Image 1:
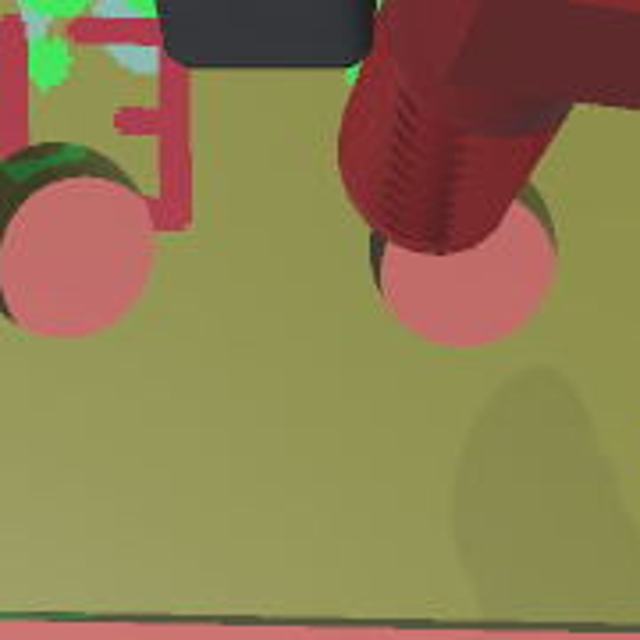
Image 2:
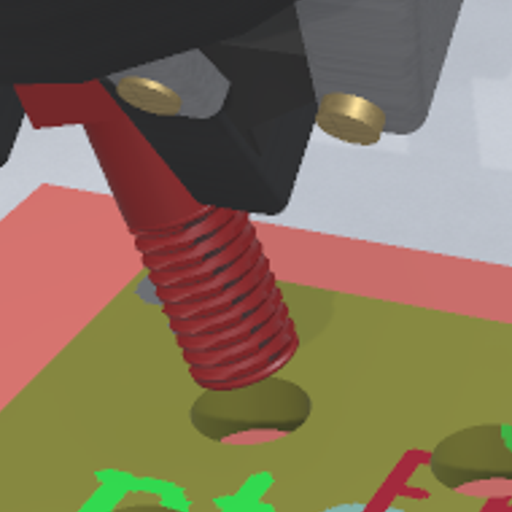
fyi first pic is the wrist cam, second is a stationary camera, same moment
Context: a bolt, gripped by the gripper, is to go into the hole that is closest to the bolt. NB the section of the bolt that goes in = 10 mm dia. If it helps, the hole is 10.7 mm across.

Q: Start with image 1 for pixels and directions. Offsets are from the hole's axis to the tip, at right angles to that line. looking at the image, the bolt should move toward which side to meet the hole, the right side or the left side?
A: the right side
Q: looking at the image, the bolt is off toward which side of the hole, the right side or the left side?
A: the left side
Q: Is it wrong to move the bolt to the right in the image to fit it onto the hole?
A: No
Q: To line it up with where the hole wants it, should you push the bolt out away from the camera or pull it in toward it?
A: Pull in
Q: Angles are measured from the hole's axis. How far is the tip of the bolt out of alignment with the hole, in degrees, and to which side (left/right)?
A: 16 degrees, left
